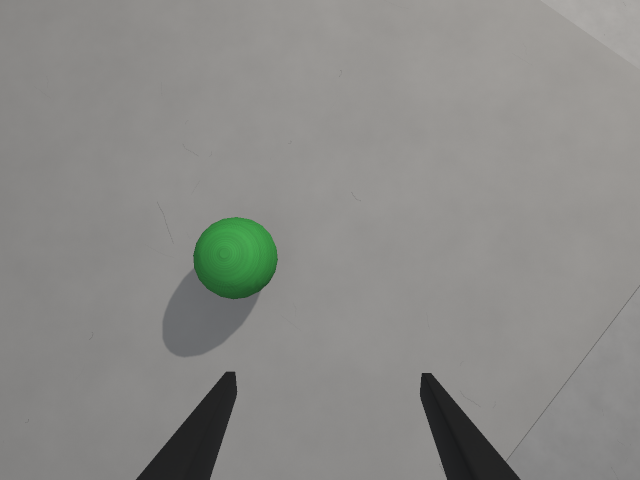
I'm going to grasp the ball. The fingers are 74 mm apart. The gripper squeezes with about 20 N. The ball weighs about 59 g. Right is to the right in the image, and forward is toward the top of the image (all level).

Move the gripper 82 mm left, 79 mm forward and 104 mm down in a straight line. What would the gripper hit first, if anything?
The ball
